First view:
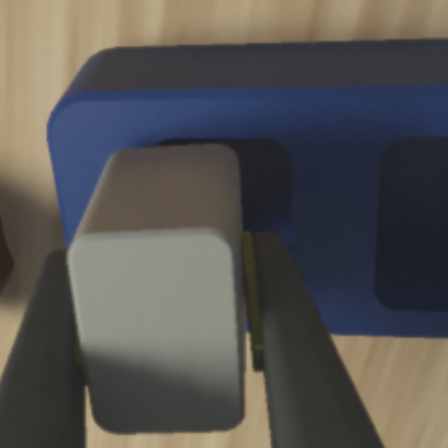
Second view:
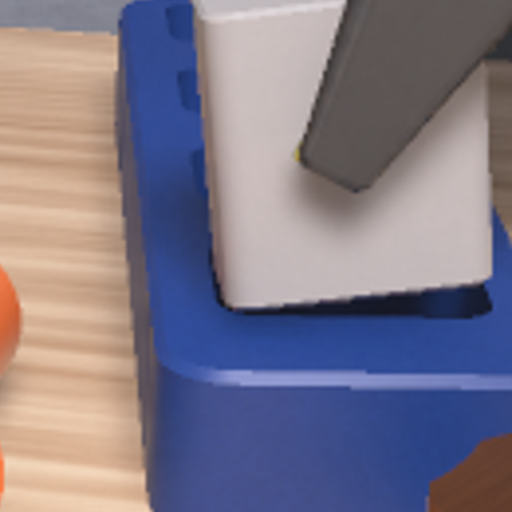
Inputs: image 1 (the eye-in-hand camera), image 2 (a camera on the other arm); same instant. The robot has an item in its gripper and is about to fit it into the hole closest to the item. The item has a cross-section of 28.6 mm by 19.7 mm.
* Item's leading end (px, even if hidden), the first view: (178, 234)
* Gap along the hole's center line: 3 mm
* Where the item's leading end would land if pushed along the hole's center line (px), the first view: (181, 223)
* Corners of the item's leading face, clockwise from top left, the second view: (218, 264), (460, 236), (492, 284), (232, 313)

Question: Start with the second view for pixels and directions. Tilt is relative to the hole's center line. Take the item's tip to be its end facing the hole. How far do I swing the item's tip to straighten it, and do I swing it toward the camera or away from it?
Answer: 5°, away from the camera

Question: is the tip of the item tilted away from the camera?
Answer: no
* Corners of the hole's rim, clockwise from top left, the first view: (144, 138), (291, 137), (293, 307), (163, 304)

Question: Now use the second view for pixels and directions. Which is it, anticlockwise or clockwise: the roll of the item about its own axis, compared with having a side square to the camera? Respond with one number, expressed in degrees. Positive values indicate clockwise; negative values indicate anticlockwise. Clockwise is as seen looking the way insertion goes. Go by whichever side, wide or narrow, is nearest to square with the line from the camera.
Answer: -7
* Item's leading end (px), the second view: (349, 273)
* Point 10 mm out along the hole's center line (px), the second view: (354, 195)

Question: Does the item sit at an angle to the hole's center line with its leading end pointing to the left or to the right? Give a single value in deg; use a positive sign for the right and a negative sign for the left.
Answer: 8

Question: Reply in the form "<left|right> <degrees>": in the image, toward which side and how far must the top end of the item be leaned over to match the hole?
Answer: right 8
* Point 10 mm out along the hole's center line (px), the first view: (214, 262)
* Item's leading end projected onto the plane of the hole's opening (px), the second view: (347, 300)
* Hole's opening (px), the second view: (346, 278)
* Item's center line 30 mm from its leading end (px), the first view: (161, 333)
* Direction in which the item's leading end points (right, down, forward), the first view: [0.06, -0.45, 0.89]
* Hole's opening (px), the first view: (222, 227)

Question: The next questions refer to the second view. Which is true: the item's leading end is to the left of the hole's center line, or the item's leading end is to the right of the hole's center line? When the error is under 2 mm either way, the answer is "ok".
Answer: ok

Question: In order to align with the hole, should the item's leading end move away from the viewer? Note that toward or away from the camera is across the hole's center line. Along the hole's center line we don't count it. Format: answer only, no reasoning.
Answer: Yes
